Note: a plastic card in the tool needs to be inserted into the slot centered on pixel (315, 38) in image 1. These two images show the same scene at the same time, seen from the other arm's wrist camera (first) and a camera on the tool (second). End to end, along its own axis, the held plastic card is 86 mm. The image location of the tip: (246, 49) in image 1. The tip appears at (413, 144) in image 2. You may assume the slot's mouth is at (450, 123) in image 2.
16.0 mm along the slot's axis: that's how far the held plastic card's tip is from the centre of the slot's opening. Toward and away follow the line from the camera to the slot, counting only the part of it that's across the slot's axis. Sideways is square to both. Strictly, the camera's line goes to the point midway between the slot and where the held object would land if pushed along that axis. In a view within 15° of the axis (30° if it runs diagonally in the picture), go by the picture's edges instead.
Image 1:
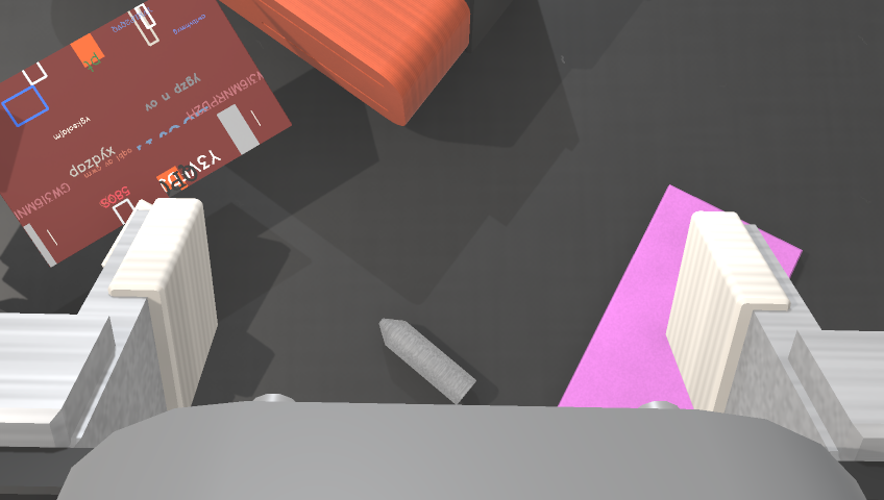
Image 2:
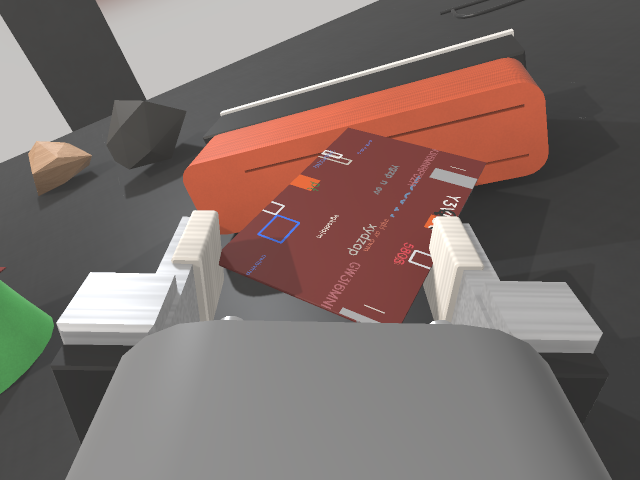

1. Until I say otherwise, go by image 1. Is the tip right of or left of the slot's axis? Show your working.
Tip at (246, 49), slot at (315, 38)
Gap along the axis ≈ 16.0 mm
Pushed straight in, it lands at (278, 11)
Its miss has a component of 45.7 px left
Scale that way ≈ 3.3 px/mm
Offset = 45.7 / 3.3 = 13.8 mm
=> left

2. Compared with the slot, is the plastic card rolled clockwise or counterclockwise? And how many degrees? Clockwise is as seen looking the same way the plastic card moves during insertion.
20° clockwise

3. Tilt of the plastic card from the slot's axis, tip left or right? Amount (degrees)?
19° right
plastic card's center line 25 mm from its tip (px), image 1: (176, 90)
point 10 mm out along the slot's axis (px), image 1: (295, 62)
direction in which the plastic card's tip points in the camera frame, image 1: [0.84, -0.52, 0.11]
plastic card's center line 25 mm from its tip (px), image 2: (387, 177)
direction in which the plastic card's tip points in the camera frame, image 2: [0.48, -0.58, 0.66]
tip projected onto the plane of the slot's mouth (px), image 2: (413, 128)
